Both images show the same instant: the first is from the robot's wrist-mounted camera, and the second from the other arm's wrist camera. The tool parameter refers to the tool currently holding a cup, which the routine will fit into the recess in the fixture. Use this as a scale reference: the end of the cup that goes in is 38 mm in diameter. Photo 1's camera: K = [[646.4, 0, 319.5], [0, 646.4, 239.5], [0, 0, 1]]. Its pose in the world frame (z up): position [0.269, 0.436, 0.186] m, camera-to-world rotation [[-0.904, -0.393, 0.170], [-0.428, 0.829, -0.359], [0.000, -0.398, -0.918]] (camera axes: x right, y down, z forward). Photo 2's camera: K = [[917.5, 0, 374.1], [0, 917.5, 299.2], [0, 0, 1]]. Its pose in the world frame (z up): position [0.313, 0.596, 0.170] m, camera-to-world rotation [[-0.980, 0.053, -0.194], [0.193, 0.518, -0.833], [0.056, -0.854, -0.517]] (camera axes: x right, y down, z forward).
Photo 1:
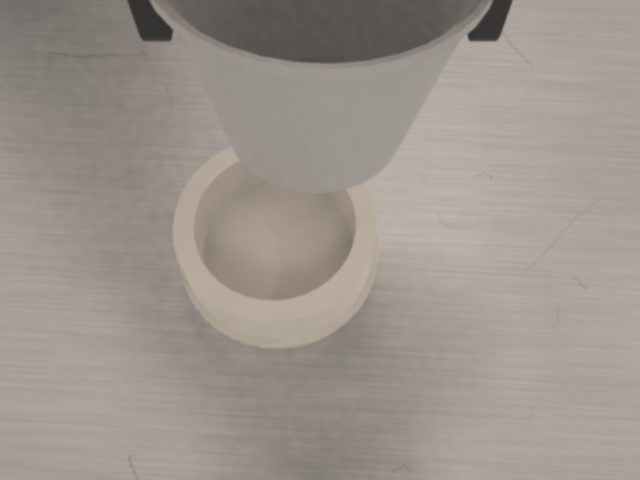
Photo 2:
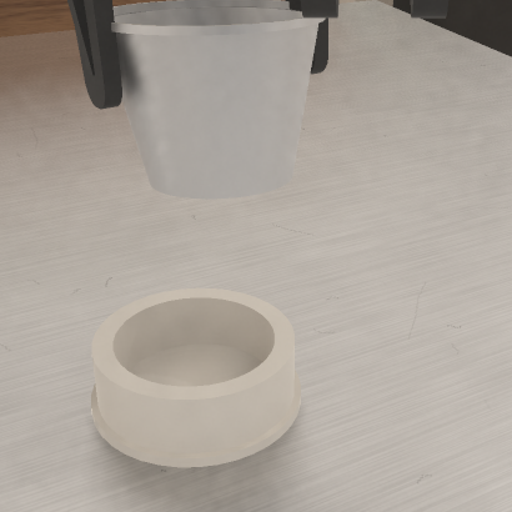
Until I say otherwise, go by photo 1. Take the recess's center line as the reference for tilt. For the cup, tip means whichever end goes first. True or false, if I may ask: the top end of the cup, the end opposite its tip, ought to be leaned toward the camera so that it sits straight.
True

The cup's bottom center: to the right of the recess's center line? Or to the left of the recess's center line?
Right

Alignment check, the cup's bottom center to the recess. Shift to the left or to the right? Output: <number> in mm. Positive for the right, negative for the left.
-11.7

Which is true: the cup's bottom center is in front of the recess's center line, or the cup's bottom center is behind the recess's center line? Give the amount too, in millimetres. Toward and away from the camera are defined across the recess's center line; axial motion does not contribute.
Behind, 1.4 mm

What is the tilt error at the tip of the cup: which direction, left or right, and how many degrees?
Left, 2°
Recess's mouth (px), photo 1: (275, 222)
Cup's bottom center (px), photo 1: (314, 121)
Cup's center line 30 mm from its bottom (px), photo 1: (318, 6)
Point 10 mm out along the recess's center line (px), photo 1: (272, 207)
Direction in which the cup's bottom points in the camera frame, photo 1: [-0.03, 0.52, 0.85]
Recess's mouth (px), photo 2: (195, 338)
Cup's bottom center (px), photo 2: (221, 177)
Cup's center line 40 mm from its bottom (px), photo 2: (210, 23)
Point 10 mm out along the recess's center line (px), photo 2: (193, 309)
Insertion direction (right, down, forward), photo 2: [-0.06, 0.85, 0.52]
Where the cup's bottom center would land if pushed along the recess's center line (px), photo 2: (226, 323)
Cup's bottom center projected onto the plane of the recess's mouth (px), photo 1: (316, 215)
